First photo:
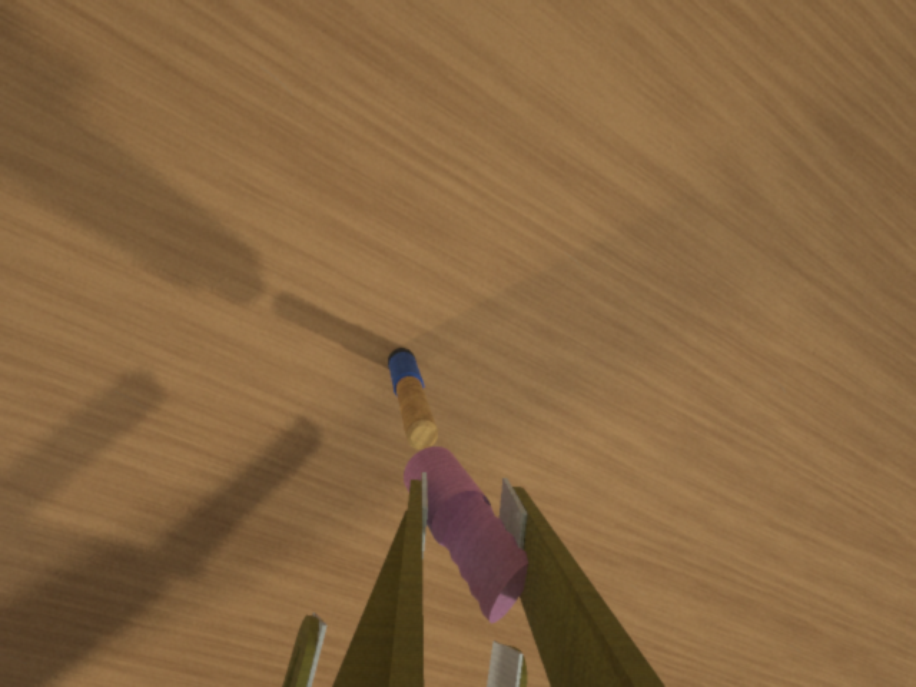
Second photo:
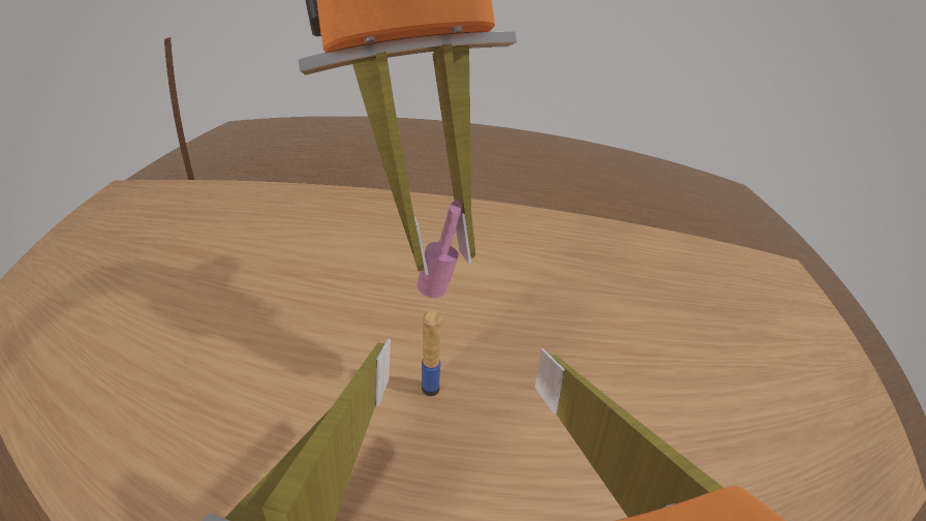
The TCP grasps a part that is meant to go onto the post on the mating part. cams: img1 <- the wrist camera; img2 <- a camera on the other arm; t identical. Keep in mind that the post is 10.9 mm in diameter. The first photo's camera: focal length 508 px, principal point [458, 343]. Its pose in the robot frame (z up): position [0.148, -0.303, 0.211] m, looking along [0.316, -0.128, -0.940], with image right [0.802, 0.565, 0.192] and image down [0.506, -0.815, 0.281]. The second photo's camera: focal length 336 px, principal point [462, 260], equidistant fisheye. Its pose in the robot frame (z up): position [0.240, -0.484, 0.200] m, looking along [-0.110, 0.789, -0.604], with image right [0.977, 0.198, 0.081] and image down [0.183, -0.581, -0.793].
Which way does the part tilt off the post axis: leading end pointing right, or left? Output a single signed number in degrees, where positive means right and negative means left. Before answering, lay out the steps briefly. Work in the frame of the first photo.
Leading end at [430, 471]
30 mm back along its center line: [472, 535]
If it were straight, that would be at [448, 537]
The difference has a component of 24.4 px right
At about 4.23 px/mm, that's 24.4 / 4.23 = 5.8 mm
Its back end leans asin(5.8 / 30) = 11° that way, so its leading end points left
Answer: -11
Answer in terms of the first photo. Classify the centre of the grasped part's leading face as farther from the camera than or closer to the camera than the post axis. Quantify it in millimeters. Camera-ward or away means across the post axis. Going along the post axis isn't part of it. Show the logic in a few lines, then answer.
The first photo: leading end at [430, 471], post at [422, 436]
The second photo: leading end at [431, 287], post at [432, 316]
Let g be the gap along the axis, d the offset away from the first photo's camera, and s the offset to the right in the first photo
s ≈ -0.6 mm
In the first photo it looks 10.1 mm out along the axis: 0.47 g + 0.88 d = 10.1
In the second photo it looks 15.3 mm out along the axis: 0.68 g - 0.61 d + 0.41 s = 15.3
Solving: g = 22.4 mm, d = -0.5 mm
Answer: Closer, 0.5 mm
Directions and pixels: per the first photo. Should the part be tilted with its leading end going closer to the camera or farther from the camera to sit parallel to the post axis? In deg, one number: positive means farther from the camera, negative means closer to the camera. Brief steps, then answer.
Leading end at [430, 471]
30 mm back along its center line: [472, 535]
If it were straight, that would be at [448, 537]
The difference has a component of 8.0 px farther from the camera
At about 3.49 px/mm, that's 8.0 / 3.49 = 2.3 mm
Its back end leans asin(2.3 / 30) = 4° that way, so its leading end points closer to the camera
Answer: 4
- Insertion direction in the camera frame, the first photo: [-0.19, -0.28, 0.94]
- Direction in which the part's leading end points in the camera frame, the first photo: [-0.39, -0.29, 0.87]
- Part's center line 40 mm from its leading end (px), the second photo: [451, 222]
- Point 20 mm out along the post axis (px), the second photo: [432, 291]
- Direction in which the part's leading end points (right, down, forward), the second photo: [-0.28, 0.79, 0.54]
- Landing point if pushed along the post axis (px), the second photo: [430, 316]
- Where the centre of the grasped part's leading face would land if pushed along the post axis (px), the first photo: [420, 436]
